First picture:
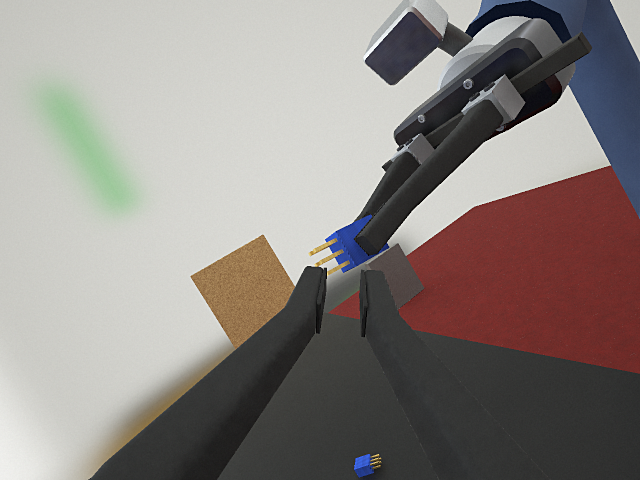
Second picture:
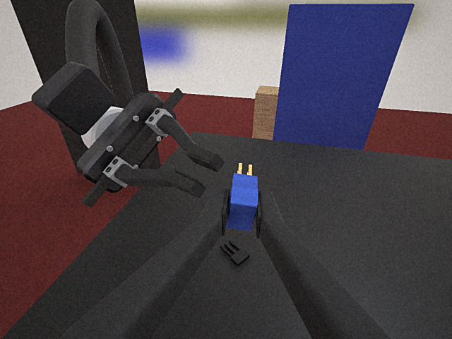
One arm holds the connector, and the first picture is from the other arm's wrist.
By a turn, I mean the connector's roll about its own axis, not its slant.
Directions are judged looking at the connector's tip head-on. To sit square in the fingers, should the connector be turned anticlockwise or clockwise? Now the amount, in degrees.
6 degrees clockwise
